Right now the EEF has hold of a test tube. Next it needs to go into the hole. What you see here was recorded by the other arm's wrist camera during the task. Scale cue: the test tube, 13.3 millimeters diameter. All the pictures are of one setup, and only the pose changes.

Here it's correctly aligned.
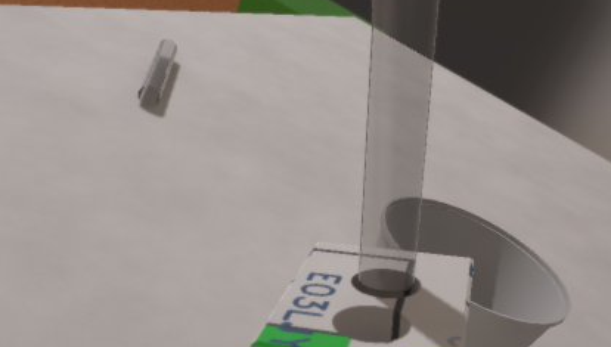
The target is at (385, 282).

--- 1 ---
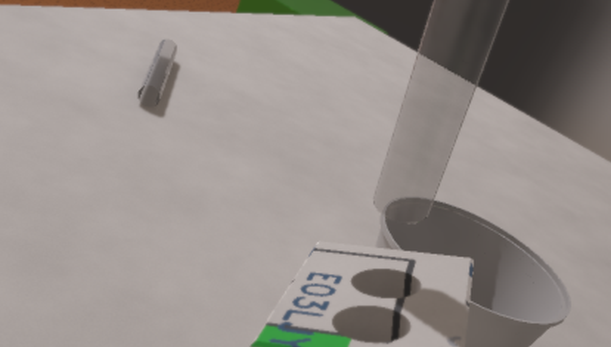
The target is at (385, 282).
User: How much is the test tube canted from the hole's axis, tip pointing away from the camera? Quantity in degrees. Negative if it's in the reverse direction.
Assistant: 14
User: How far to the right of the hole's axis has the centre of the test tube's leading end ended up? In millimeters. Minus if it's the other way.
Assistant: 2.0
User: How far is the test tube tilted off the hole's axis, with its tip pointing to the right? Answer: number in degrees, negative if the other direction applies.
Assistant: -12
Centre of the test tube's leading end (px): (399, 208)
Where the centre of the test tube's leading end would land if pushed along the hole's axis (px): (394, 280)

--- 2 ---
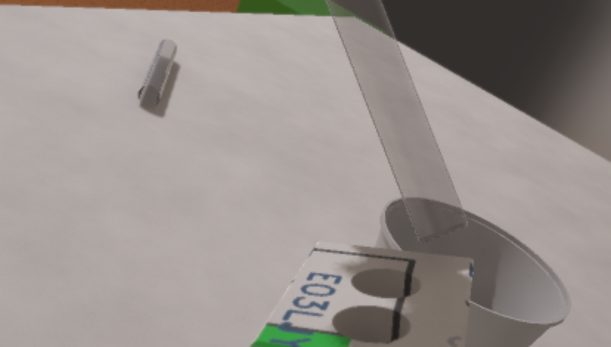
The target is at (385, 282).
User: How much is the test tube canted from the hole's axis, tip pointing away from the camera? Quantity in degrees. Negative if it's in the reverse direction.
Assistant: -23
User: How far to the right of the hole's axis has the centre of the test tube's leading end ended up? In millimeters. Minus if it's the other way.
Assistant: 13.3
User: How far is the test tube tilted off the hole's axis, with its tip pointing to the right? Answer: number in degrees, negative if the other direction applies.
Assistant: 26
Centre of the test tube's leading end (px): (444, 234)
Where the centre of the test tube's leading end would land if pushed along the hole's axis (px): (442, 254)

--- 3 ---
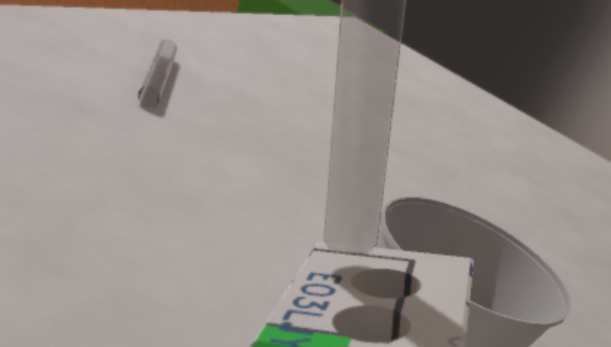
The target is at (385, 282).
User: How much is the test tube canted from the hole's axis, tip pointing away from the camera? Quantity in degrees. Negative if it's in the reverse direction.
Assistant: 3
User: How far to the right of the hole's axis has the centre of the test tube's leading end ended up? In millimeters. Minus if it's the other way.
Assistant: -9.2
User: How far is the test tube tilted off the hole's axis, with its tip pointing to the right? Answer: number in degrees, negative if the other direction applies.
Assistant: -3
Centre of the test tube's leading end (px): (350, 244)
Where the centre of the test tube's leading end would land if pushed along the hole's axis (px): (348, 269)

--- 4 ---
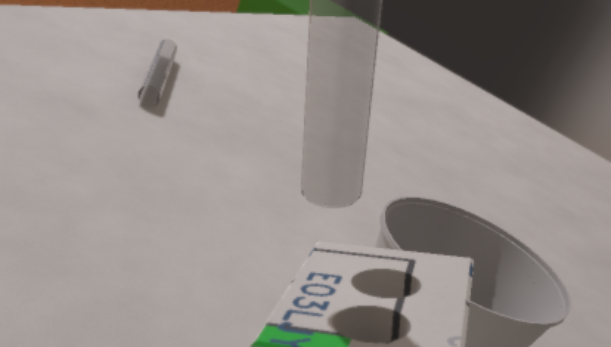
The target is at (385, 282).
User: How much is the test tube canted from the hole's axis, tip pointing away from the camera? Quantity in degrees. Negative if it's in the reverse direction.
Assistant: 10
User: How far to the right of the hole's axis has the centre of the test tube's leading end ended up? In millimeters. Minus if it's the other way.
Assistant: -13.5
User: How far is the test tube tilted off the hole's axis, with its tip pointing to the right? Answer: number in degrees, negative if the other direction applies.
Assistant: -3
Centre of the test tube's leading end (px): (330, 194)
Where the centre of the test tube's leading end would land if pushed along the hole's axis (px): (327, 294)

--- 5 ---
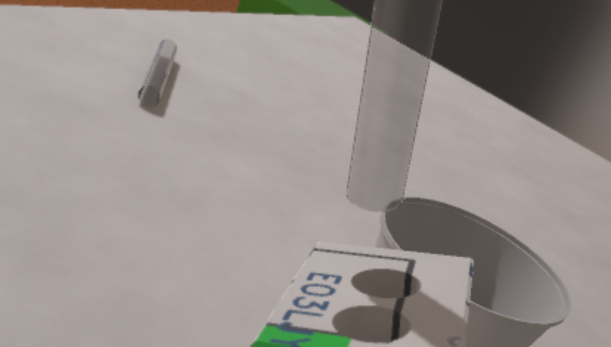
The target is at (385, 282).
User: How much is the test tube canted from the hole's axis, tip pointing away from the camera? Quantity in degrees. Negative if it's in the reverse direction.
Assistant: 7
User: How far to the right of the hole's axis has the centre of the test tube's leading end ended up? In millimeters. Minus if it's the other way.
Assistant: -4.2
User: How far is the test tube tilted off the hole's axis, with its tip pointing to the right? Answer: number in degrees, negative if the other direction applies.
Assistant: -6
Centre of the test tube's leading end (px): (373, 200)
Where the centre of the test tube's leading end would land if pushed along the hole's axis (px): (368, 276)

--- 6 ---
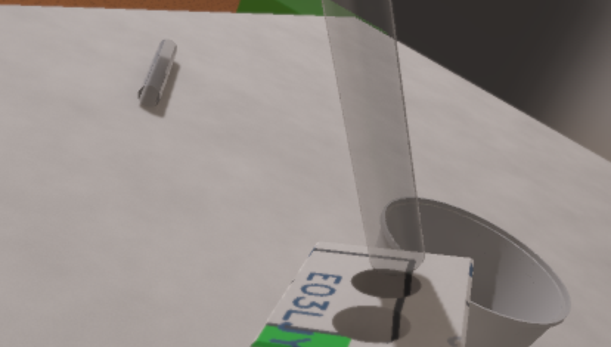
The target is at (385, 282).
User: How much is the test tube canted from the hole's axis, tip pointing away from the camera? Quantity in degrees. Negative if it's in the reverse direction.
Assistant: 12
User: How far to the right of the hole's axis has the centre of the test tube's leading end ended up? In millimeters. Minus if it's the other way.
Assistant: 2.5
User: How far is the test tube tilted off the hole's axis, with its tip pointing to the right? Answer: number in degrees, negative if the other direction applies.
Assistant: 11
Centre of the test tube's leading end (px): (397, 261)
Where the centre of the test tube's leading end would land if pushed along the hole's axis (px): (396, 276)

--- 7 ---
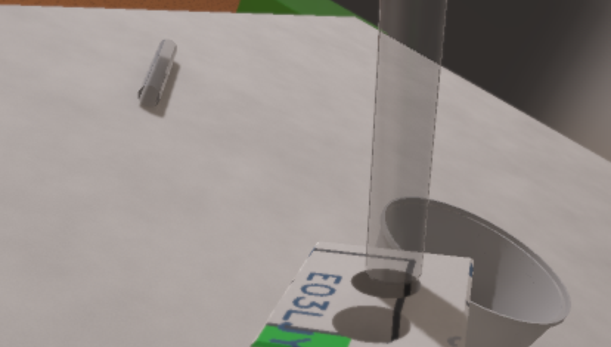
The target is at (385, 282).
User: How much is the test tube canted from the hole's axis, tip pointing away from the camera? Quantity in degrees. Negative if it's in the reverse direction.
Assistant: 0
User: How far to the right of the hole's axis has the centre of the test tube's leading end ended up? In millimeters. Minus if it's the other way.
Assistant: 1.5
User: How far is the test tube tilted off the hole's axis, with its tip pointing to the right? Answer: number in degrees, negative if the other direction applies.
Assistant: 0
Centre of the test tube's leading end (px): (393, 274)
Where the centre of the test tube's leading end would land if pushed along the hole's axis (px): (392, 285)
